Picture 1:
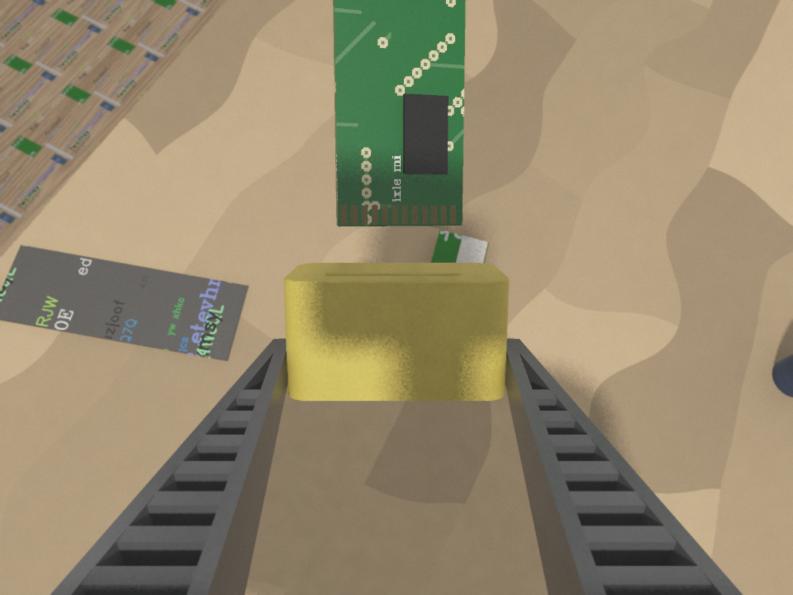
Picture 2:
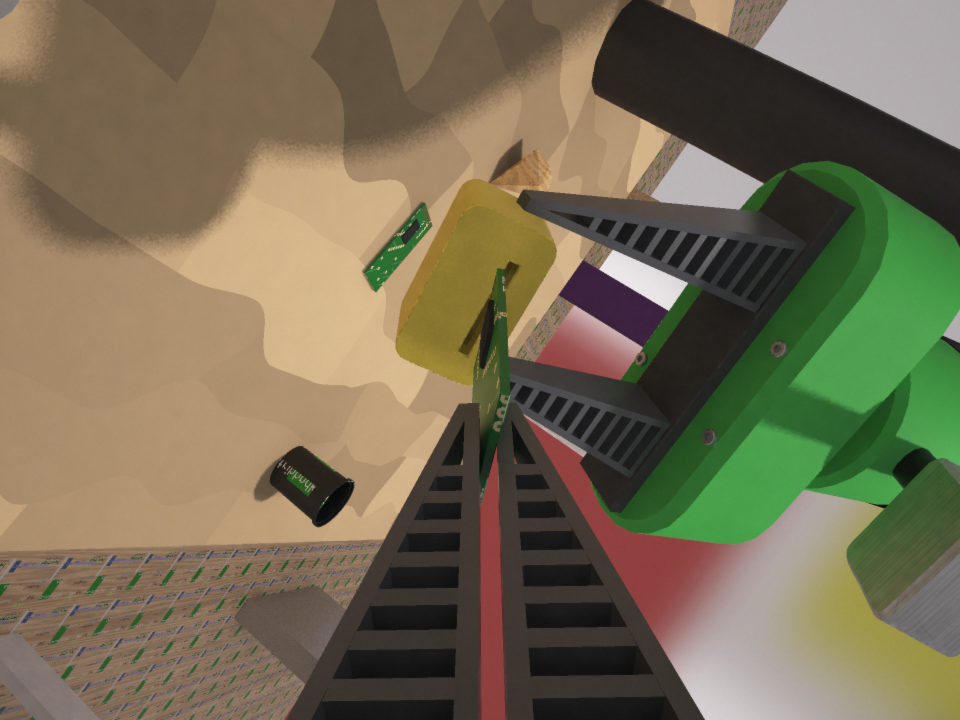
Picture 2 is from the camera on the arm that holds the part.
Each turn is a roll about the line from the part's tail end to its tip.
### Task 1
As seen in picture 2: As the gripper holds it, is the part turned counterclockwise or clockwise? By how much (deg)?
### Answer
clockwise, 13 degrees
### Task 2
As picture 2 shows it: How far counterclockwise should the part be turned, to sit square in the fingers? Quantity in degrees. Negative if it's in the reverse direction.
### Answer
13
